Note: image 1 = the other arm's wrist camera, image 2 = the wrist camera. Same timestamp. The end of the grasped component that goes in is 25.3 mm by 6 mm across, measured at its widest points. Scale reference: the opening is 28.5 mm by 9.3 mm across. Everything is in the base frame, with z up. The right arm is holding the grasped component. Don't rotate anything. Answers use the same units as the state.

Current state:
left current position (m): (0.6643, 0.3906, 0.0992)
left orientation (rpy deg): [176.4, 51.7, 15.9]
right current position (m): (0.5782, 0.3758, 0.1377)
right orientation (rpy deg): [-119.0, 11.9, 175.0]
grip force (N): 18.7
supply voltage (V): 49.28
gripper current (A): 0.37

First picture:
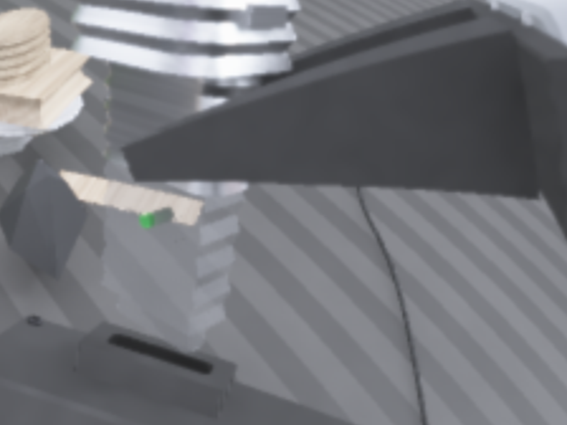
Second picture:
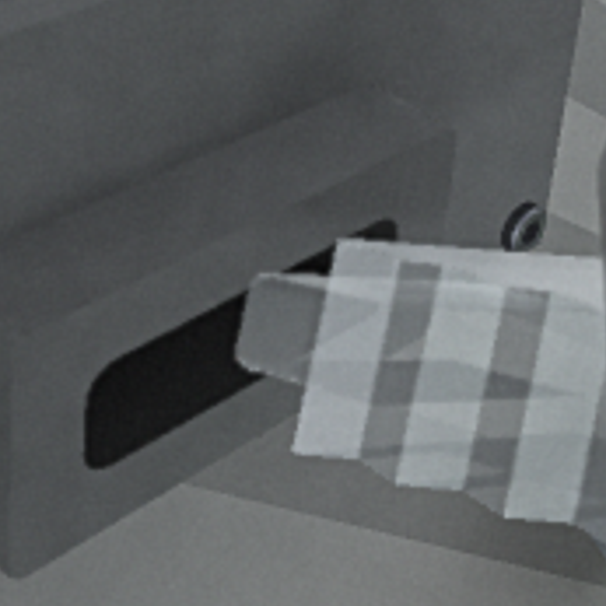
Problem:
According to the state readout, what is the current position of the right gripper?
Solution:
(0.5782, 0.3758, 0.1377)
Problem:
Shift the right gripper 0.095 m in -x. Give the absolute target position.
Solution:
(0.4832, 0.3758, 0.1377)
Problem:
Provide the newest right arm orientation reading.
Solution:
[-119.0, 11.9, 175.0]
